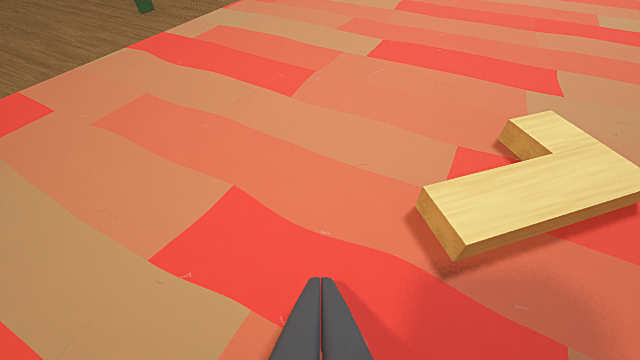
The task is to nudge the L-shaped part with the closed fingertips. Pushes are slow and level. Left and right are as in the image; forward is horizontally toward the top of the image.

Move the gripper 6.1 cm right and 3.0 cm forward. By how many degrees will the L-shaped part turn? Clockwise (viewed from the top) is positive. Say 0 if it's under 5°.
0
